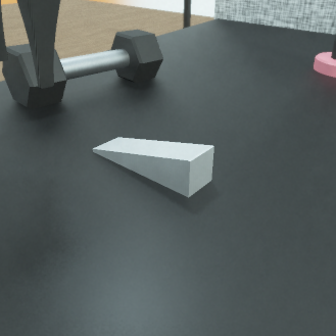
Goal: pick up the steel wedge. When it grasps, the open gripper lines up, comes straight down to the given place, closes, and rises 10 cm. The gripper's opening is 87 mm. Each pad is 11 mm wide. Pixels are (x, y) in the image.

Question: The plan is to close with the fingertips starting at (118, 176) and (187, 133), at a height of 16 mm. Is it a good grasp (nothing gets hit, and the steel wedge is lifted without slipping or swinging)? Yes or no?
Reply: Yes
